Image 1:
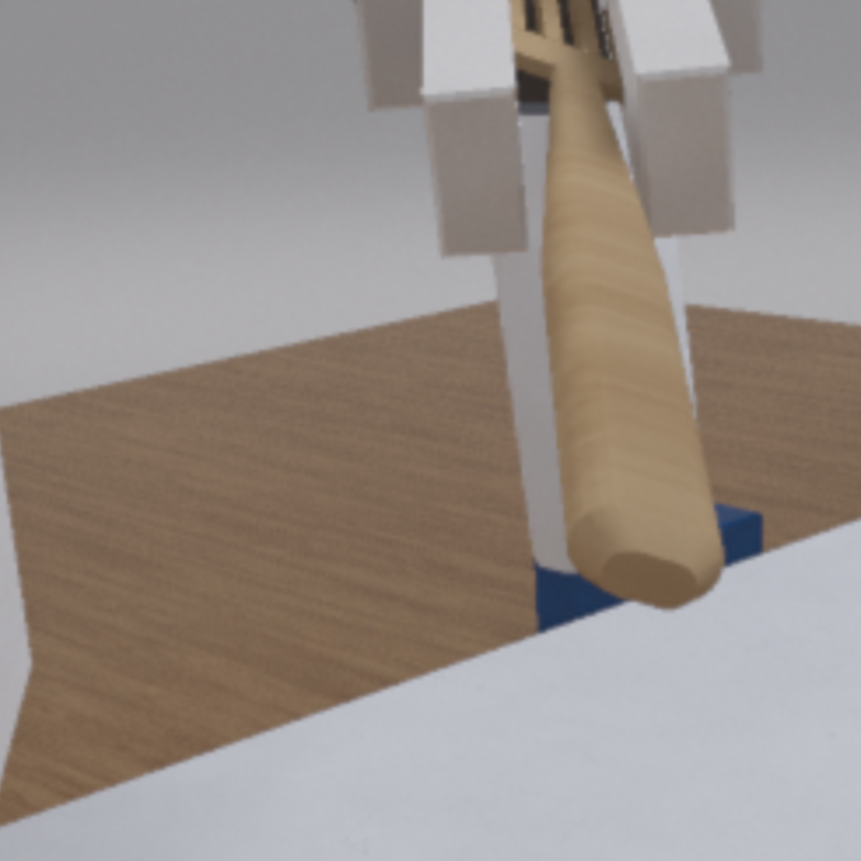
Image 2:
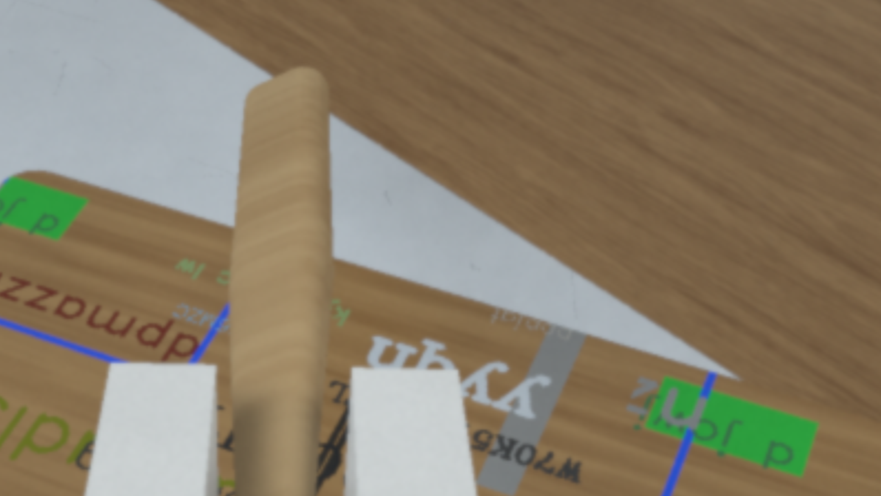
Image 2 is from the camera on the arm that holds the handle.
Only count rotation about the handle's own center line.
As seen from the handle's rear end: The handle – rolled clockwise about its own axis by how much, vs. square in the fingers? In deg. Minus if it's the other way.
-25
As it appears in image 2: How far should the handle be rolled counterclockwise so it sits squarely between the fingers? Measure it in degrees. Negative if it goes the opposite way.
-25
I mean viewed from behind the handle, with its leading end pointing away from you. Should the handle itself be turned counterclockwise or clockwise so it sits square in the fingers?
clockwise
